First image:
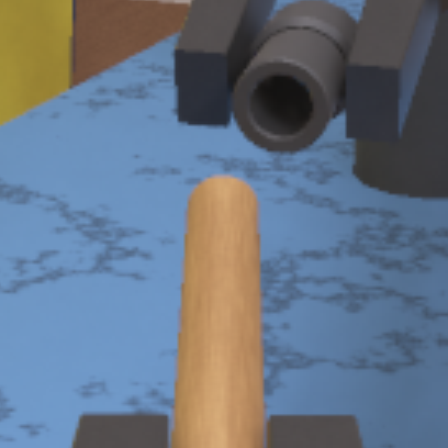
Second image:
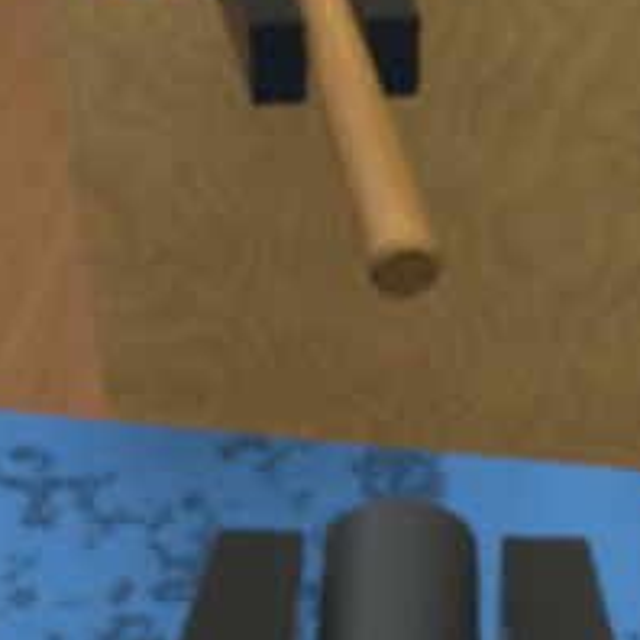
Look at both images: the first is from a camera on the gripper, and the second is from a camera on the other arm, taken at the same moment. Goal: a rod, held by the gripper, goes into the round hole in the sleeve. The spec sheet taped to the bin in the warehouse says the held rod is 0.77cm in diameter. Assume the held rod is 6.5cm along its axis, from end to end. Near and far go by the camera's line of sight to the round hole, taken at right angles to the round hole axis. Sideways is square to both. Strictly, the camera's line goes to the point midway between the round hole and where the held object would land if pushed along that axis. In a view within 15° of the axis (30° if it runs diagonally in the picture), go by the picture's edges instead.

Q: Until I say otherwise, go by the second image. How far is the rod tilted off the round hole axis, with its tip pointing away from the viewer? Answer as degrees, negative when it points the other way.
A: -4
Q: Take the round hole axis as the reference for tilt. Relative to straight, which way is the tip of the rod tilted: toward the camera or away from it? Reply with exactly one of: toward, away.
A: toward
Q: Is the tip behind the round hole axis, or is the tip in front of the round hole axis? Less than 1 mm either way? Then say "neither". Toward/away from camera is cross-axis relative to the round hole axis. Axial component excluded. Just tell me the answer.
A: neither
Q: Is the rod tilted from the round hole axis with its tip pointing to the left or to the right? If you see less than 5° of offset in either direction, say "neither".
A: right
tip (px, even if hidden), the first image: [222, 204]
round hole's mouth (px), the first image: [280, 107]
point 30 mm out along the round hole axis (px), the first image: [233, 183]
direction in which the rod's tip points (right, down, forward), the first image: [-0.05, -0.34, 0.94]
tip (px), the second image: [407, 272]
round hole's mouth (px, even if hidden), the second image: [401, 548]
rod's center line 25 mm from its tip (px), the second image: [367, 149]
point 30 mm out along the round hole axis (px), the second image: [408, 316]
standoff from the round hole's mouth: 3.68 cm
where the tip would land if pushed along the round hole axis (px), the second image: [399, 548]
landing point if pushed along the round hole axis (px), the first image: [282, 107]
